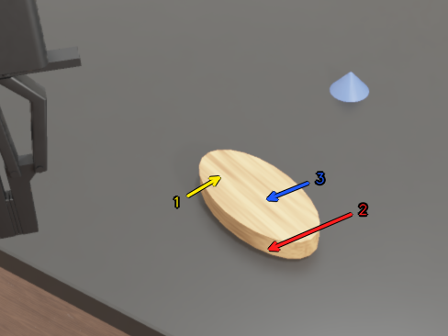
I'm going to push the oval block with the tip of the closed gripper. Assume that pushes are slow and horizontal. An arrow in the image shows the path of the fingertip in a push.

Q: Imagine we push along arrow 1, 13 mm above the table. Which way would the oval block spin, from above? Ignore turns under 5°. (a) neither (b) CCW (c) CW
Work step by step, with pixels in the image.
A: The push goes from [188, 195] to [218, 177].
In the image, it goes mostly right.
The center of mass is at [257, 201].
The push's line passes above the center of mass.
Pushing right, above the center of mass, turns it clockwise.
Answer: c
